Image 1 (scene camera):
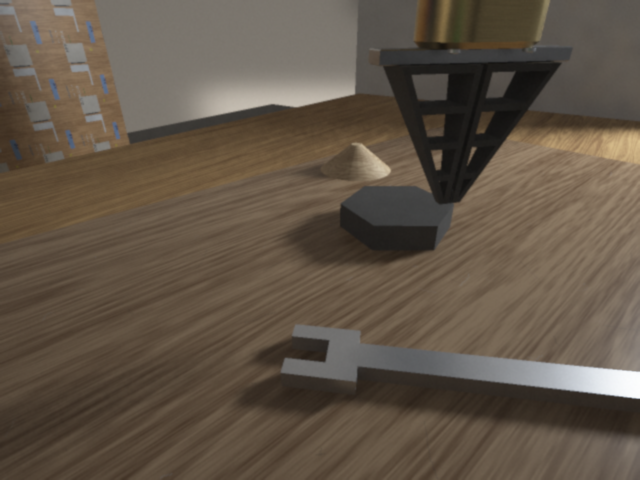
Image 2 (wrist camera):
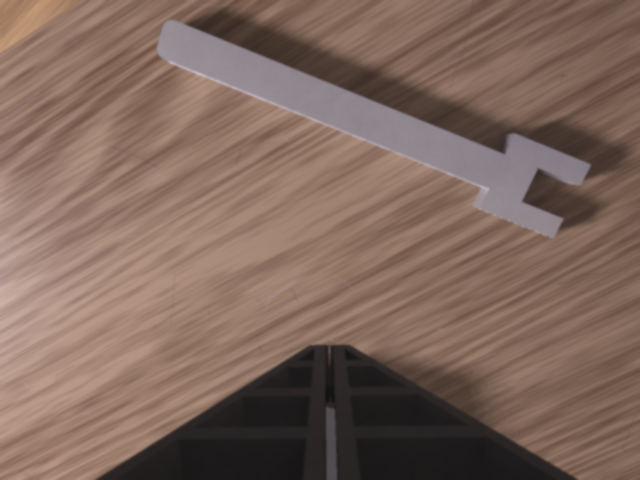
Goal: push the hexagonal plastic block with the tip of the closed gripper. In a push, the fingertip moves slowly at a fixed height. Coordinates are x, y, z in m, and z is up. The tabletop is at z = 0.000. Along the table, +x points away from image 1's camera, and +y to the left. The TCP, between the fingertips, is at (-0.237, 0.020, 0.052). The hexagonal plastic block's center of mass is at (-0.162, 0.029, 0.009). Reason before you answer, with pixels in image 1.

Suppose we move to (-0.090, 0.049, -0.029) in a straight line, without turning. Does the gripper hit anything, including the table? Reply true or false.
Path of the gripper's tip: (447, 201) to (358, 219)
Height above the table: 0.052 m to -0.029 m
After 0.072 m, a finger hits the hexagonal plastic block at (395, 210).
Answer: true
